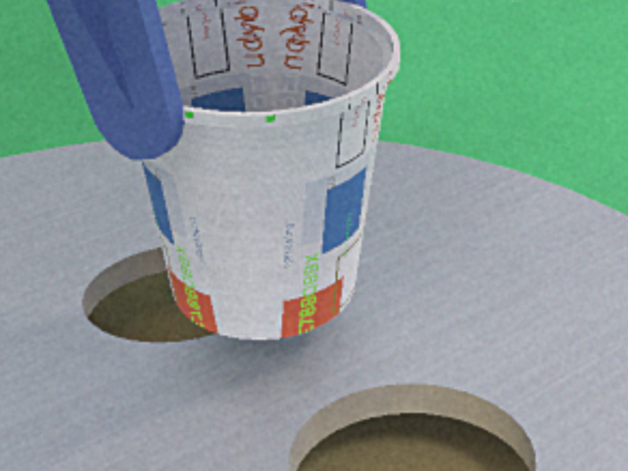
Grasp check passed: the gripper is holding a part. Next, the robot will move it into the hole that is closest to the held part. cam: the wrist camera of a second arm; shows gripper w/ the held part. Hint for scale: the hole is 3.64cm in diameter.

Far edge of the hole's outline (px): (176, 244)
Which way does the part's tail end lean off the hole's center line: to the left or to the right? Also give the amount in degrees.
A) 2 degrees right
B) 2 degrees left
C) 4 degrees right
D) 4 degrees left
A
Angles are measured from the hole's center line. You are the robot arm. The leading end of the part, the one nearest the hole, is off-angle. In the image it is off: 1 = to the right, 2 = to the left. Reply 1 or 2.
2
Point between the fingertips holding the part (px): (251, 100)
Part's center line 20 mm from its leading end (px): (259, 184)
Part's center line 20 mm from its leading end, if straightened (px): (254, 177)
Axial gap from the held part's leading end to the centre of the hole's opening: 8.8 mm
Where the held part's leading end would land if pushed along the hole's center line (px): (267, 323)
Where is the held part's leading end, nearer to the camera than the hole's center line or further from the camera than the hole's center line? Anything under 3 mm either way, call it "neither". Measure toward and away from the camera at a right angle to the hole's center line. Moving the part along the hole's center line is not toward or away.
Nearer
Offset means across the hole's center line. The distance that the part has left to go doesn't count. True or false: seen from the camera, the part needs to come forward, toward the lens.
False
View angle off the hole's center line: 60 degrees
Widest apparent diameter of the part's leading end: 182 px
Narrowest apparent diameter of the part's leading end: 110 px
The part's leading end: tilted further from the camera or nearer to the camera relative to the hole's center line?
Further
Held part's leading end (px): (263, 280)
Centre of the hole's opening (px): (177, 289)
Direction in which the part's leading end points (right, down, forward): [0.02, 0.88, 0.47]
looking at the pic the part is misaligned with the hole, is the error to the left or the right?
to the right
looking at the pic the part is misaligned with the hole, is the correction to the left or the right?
to the left
